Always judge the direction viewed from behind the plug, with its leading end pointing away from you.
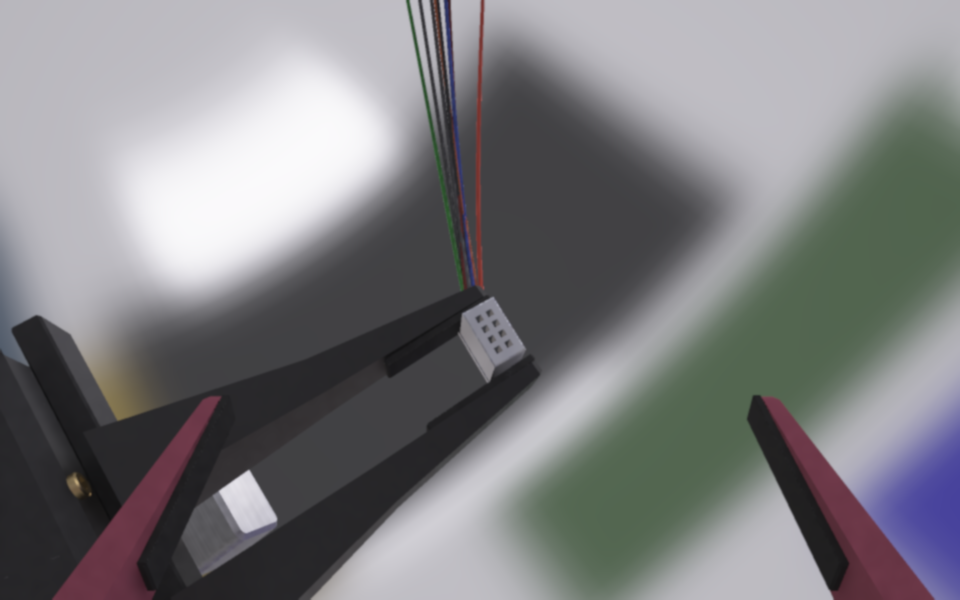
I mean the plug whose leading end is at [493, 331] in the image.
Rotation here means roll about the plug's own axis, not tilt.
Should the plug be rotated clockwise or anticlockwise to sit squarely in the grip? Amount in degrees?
Clockwise, 4 degrees
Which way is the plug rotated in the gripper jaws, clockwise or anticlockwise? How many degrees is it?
Anticlockwise, 4 degrees
